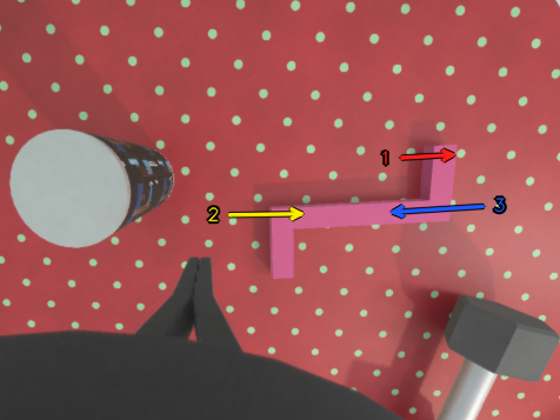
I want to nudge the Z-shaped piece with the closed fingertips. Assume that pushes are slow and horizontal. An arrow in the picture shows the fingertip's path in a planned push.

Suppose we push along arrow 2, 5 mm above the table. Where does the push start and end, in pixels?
From (229, 214) to (301, 213)

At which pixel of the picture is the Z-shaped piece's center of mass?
(357, 213)

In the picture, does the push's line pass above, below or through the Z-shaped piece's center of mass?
Through it

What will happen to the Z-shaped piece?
It slides along with almost no turn.
